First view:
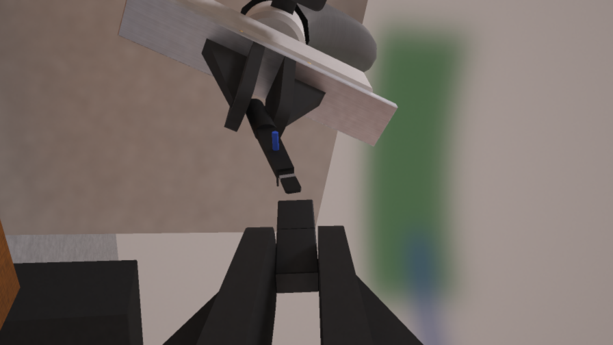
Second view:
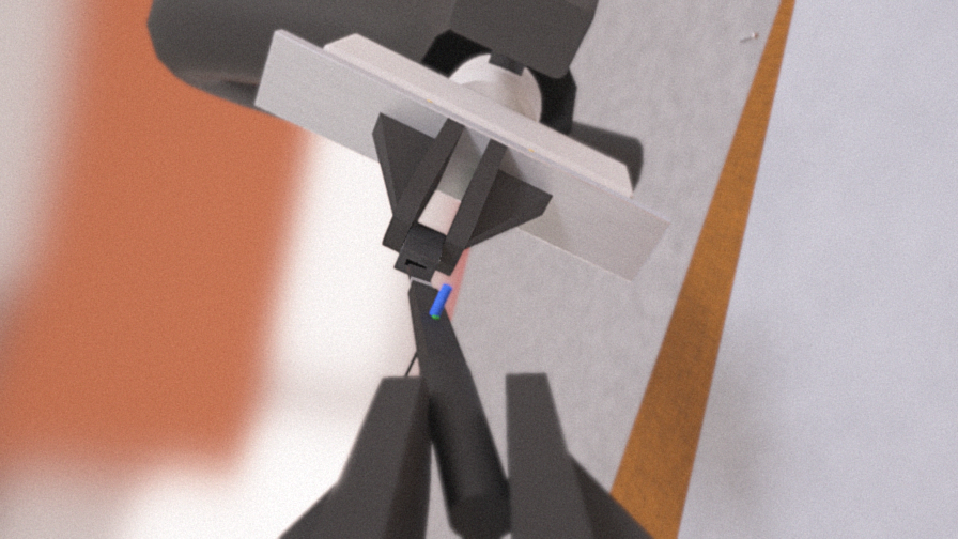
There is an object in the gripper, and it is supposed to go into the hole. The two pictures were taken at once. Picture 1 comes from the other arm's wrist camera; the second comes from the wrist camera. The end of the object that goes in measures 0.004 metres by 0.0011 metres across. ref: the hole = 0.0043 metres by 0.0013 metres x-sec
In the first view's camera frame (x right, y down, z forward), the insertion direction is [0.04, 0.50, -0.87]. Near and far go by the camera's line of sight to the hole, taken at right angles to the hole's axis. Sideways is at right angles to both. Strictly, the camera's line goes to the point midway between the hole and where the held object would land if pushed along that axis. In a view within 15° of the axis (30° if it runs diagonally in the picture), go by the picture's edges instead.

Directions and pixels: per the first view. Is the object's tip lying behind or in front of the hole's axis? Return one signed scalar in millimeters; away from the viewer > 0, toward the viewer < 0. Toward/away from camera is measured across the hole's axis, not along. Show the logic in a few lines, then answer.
The first view: leading end at (294, 191), hole at (295, 208)
The second view: leading end at (416, 268), hole at (415, 266)
Let g be the gap along the axis, d the offset away from the first view's camera, and s the offset to the right in the first view
s ≈ -0.3 mm
In the first view it looks 4.0 mm out along the axis: 0.57 g - 0.82 d = 4.0
In the second view it looks 0.4 mm out along the axis: 0.3 g + 0.95 d - 0.06 s = 0.4
Solving: g = 5.2 mm, d = -1.2 mm
So: -1.2

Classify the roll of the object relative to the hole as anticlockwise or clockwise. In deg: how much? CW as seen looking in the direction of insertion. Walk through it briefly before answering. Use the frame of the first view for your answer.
Across its leading end, its midline runs from (287, 192) to (300, 190)
Matched to the hole, that would run from (287, 192) to (300, 190)
So it's rolled about 0°
So: 0 degrees

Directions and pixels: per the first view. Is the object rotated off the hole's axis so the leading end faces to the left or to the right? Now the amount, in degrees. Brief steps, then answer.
Leading end at (294, 191)
50 mm back along its center line: (259, 119)
If it were straight, that would be at (292, 114)
The difference has a component of 33.1 px to the left
At about 2.88 px/mm, that's 33.1 / 2.88 = 11.5 mm
Its back end leans asin(11.5 / 50) = 13° that way, so its leading end points to the right
So: 13 degrees right

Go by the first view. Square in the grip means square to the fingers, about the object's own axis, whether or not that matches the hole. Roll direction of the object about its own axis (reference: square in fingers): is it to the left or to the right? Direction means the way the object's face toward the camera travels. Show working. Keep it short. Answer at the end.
Across its leading end, its midline runs from (287, 192) to (300, 190)
Square in the fingers, that would run from (288, 190) to (299, 193)
So it's rolled about 27° to the left
So: left

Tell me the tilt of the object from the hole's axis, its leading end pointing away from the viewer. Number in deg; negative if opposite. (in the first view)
-1

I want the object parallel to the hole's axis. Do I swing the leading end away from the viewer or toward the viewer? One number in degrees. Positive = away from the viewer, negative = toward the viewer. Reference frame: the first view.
+1
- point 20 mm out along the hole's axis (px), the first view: (294, 166)
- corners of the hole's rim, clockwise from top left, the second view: (407, 258), (426, 267), (424, 273), (404, 264)
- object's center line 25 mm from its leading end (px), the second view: (433, 331)
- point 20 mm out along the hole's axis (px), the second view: (403, 300)
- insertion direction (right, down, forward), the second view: [0.01, -0.29, 0.96]
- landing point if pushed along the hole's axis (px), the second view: (419, 260)
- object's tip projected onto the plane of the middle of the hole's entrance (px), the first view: (294, 203)
